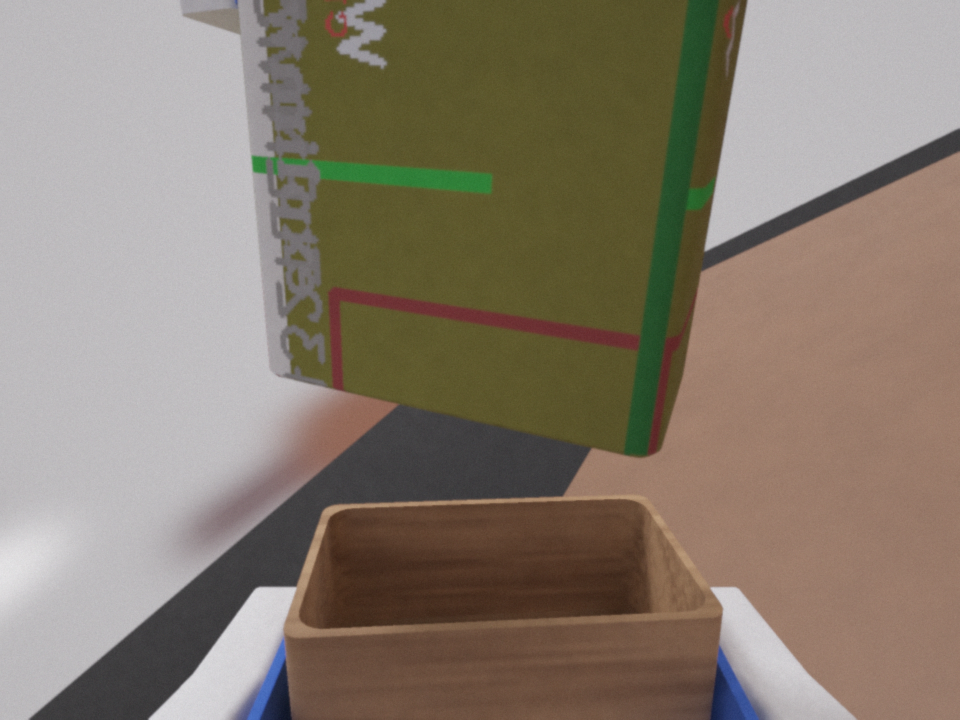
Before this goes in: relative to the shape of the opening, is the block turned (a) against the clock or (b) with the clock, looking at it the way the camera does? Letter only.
b
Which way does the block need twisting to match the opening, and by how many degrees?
Counterclockwise, 27°
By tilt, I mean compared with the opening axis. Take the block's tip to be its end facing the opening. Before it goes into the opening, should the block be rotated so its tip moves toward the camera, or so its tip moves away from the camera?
It should be rotated so its tip moves toward the camera.
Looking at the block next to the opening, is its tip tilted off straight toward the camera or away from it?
Its tip is tilted off away from the camera.
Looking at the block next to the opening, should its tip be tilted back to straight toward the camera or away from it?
Its tip should be tilted back toward the camera.
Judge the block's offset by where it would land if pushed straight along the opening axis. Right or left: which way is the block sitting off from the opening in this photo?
left
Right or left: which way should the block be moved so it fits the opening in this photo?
right
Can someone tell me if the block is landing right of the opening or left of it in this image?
It's landing left of it.
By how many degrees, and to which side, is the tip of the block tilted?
2° to the left
